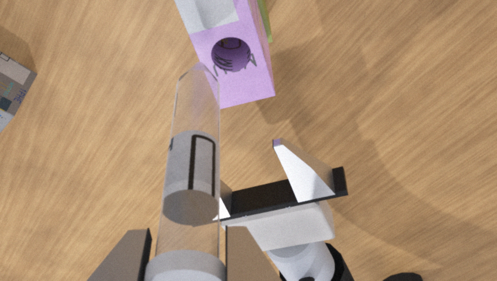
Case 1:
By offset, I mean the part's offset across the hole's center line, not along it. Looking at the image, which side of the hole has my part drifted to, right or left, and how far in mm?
Left, 16.3 mm

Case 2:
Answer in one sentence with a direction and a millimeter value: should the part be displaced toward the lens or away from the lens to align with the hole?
It should be displaced 4.2 mm away from the lens.
